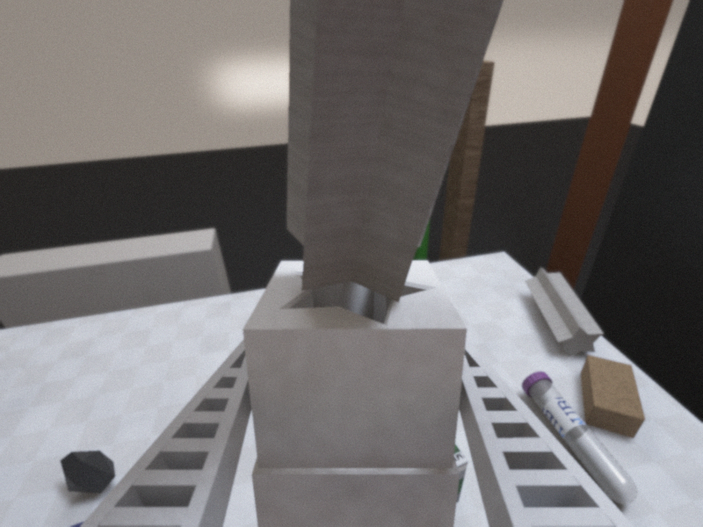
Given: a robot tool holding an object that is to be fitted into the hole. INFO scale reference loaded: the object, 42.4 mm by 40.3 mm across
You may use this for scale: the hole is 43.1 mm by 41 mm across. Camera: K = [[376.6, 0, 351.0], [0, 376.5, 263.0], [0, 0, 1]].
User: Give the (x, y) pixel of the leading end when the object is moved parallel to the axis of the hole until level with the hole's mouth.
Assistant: x=353, y=281
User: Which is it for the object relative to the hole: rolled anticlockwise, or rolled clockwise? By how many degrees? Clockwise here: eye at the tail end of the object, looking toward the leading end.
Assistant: 17° anticlockwise
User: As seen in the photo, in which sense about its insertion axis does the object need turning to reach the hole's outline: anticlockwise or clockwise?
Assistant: clockwise
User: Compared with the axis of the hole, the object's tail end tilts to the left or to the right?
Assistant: right
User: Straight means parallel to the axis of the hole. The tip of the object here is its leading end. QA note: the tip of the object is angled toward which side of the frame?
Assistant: Left
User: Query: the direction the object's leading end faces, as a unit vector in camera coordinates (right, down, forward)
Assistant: [-0.13, 0.71, 0.69]
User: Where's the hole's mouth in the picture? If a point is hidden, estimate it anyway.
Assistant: x=354, y=287
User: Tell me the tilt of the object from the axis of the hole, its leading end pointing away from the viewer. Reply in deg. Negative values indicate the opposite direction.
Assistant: 25
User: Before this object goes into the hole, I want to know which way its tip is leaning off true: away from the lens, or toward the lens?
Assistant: Away from the lens
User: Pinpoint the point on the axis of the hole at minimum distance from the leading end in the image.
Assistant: x=354, y=257
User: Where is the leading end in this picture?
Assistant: x=353, y=251
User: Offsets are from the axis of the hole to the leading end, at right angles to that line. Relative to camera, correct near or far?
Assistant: Near
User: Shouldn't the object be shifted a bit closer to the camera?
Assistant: Yes
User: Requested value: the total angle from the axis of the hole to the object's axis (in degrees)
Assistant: 26
